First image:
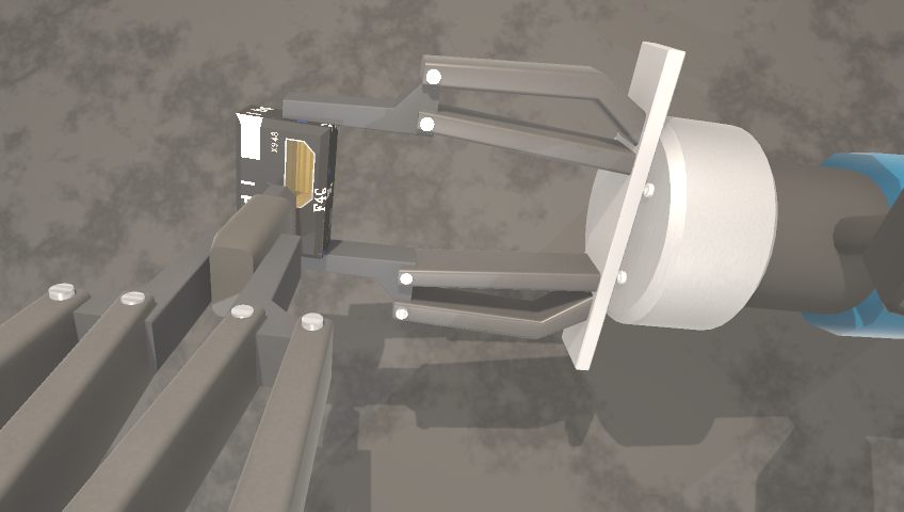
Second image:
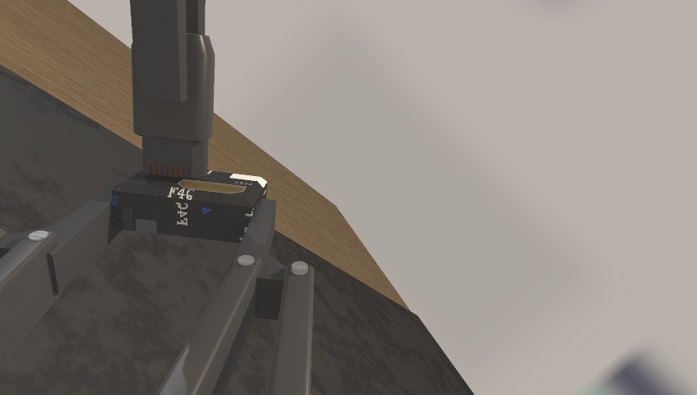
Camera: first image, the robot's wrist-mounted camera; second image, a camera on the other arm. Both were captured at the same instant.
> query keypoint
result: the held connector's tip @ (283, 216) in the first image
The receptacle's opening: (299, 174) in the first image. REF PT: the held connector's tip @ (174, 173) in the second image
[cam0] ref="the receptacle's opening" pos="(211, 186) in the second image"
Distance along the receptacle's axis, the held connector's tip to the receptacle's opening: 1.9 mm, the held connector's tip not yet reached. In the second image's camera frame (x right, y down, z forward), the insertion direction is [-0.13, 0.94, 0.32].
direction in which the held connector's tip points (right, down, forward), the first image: [0.02, -0.43, 0.90]
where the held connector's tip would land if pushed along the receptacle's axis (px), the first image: (285, 214)
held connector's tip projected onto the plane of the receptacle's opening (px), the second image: (174, 178)
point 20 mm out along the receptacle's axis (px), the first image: (281, 195)
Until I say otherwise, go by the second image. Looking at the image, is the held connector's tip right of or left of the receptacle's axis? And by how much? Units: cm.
1.25 cm left
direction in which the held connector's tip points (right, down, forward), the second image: [-0.12, 0.94, 0.32]
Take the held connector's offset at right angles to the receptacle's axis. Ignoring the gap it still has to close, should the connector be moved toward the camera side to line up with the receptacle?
Yes
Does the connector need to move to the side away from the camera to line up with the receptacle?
No
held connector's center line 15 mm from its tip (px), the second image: (174, 132)
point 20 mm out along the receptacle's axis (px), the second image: (212, 130)
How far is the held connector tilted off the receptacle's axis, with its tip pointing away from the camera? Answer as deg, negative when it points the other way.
0
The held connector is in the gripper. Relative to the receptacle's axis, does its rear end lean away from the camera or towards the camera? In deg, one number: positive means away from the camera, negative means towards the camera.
0
